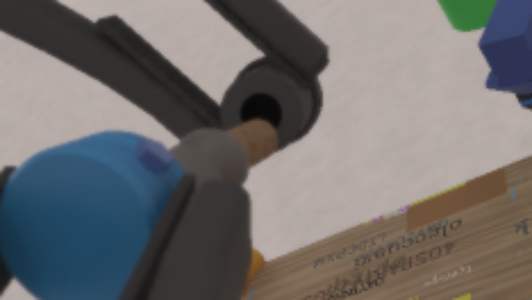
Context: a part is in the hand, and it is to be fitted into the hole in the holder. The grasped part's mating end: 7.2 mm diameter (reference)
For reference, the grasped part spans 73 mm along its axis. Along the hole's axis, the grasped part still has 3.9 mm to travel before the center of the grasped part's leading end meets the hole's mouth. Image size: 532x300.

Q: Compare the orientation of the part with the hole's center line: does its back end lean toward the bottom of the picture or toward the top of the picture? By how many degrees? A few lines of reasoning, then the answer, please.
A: Tip at (258, 139)
50 mm back along its center line: (151, 194)
If it were straight, that would be at (204, 195)
The difference has a component of 0.8 px toward the top of the picture
At about 7.58 px/mm, that's 0.8 / 7.58 = 0.1 mm
Its back end leans asin(0.1 / 50) = 0° that way
So: 0°
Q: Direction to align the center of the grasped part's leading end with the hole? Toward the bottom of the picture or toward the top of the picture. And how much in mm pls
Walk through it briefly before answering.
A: Tip at (258, 139), hole at (261, 113)
Gap along the axis ≈ 3.9 mm
Pushed straight in, it lands at (261, 136)
Its miss has a component of 22.5 px toward the bottom of the picture
Scale that way ≈ 5.54 px/mm
Offset = 22.5 / 5.54 = 4.1 mm
So: 4.1 mm up
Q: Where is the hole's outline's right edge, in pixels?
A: (282, 113)
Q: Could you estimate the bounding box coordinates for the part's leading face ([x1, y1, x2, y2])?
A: [238, 119, 278, 159]
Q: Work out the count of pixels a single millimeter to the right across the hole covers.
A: 5.6
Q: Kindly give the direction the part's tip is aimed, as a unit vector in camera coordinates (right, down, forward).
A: [0.16, -0.17, 0.97]
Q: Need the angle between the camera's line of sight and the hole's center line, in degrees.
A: 11
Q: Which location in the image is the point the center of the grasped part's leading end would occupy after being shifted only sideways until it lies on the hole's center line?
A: (258, 116)
